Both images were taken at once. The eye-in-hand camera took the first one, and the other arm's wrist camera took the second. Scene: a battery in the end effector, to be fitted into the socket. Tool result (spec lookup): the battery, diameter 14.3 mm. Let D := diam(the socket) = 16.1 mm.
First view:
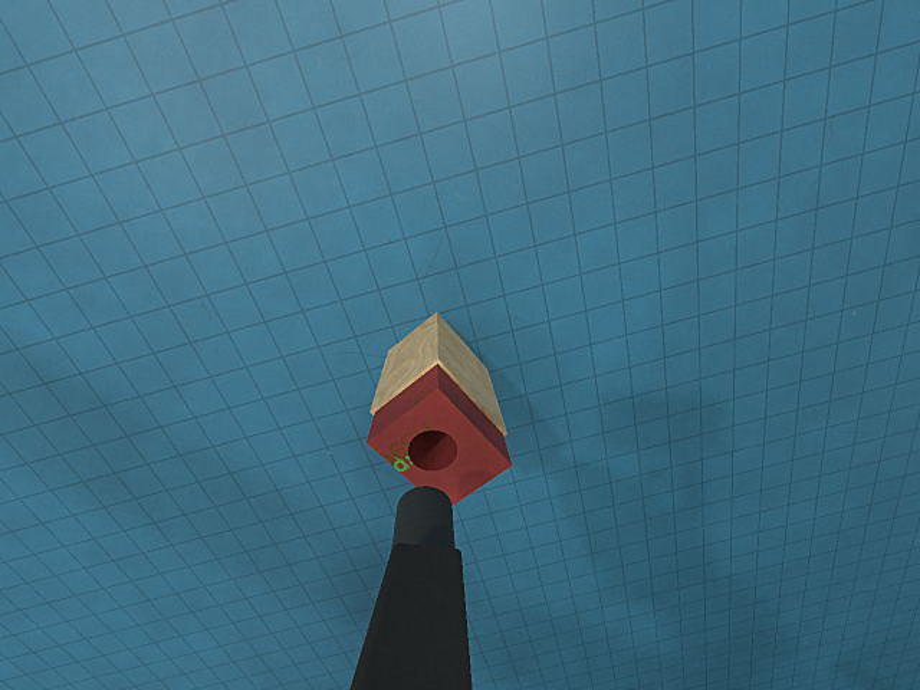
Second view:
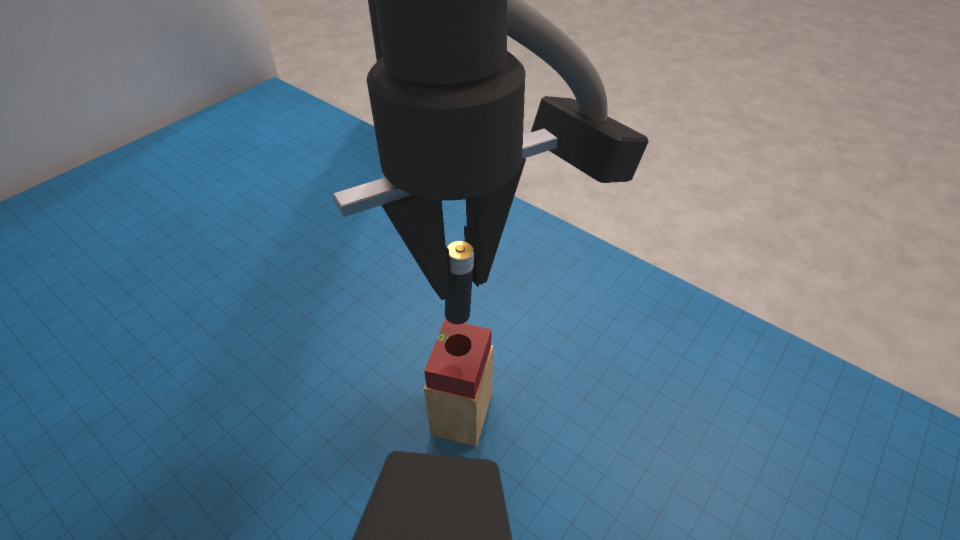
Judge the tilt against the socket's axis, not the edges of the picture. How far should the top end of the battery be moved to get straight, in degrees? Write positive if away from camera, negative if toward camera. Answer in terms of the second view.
-2°

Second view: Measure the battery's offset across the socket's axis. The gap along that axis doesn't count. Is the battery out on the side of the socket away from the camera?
Yes

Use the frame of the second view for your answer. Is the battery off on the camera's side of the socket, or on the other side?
the other side

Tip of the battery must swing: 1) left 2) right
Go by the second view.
2

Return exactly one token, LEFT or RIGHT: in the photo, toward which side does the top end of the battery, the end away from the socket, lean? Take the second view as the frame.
RIGHT
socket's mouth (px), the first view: (432, 451)
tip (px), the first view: (424, 508)
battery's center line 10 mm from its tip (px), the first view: (423, 539)
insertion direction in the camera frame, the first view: [-0.06, -0.36, 0.93]
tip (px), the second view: (457, 315)
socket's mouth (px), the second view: (458, 345)
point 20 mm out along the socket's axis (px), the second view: (457, 324)
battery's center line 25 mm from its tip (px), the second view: (458, 284)
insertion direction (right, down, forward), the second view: [0.00, 0.68, 0.73]
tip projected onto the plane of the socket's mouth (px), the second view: (458, 341)
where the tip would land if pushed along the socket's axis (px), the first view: (426, 447)

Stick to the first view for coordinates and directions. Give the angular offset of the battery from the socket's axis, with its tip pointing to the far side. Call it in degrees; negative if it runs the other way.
4

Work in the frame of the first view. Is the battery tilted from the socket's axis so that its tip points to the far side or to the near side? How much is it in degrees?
4° to the far side
